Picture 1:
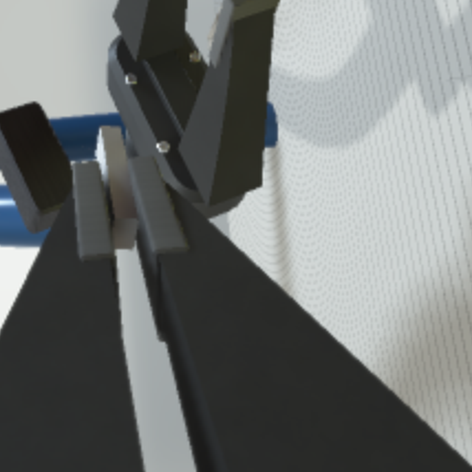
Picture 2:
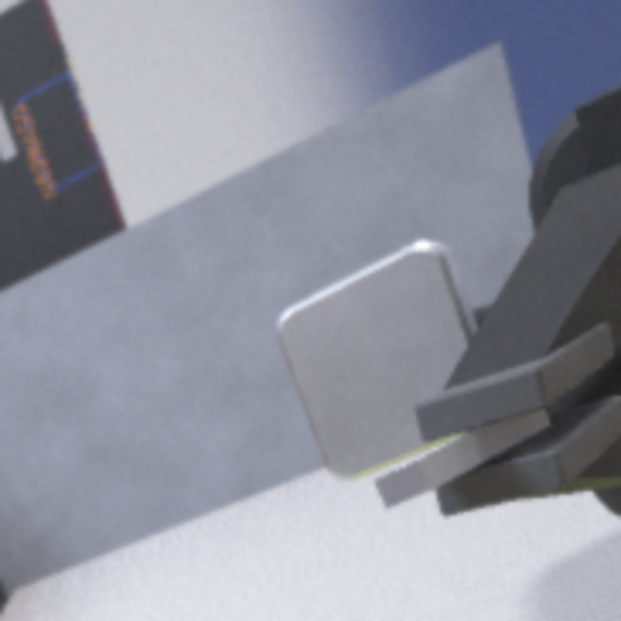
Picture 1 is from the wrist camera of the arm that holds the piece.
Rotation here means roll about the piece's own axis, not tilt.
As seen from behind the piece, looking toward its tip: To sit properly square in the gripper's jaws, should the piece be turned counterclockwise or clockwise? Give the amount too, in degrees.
10.5 deg counterclockwise
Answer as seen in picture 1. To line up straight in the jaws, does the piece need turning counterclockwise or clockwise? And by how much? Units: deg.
10.5 deg counterclockwise
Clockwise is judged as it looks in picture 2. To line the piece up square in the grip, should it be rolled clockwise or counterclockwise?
Clockwise
